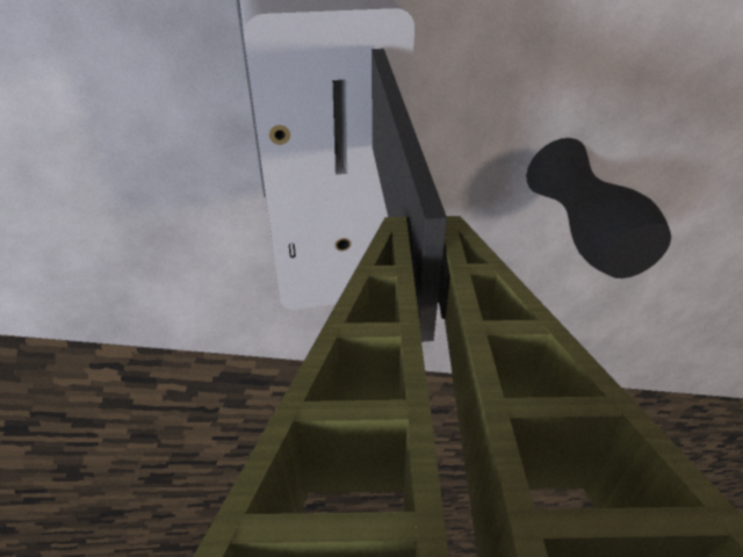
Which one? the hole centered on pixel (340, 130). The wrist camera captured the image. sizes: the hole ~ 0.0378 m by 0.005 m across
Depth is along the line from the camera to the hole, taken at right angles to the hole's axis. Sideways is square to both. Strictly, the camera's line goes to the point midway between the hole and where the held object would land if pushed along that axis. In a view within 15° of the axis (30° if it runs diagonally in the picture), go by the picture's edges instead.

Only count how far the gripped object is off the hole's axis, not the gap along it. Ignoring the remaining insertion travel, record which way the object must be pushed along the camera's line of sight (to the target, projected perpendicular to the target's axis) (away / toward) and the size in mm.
Away, 4.8 mm

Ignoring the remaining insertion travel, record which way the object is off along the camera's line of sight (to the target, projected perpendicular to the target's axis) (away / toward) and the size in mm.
Toward, 4.8 mm

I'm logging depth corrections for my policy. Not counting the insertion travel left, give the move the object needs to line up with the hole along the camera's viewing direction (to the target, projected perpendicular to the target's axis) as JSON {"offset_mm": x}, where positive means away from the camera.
{"offset_mm": 4.8}

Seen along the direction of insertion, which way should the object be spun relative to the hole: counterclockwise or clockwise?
It should be spun clockwise.

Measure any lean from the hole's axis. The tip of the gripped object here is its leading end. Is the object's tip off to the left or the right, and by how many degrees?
The right, 6°

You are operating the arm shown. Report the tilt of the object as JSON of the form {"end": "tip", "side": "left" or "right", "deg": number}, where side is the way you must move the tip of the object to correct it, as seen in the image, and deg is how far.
{"end": "tip", "side": "left", "deg": 6}

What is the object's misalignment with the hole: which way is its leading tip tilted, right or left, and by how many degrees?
Right, 6 degrees

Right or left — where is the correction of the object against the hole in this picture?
Left
